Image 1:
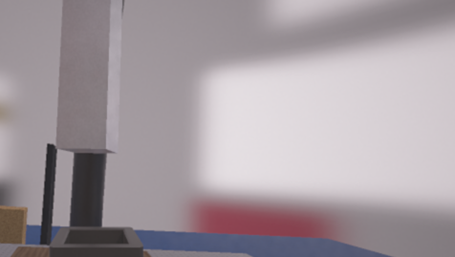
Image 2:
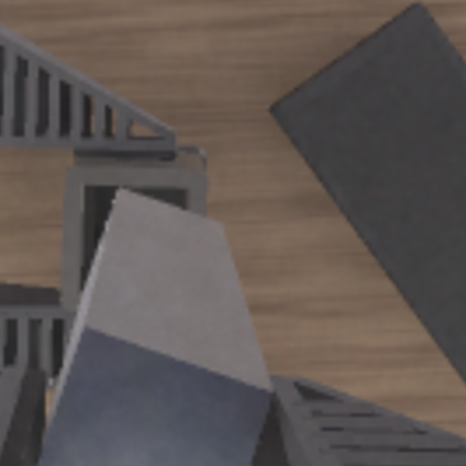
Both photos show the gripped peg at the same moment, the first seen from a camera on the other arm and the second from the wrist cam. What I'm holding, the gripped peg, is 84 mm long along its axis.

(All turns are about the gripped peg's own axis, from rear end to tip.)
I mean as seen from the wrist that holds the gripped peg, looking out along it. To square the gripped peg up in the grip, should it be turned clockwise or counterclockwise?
Counterclockwise
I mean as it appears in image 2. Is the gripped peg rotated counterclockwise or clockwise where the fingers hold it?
Clockwise
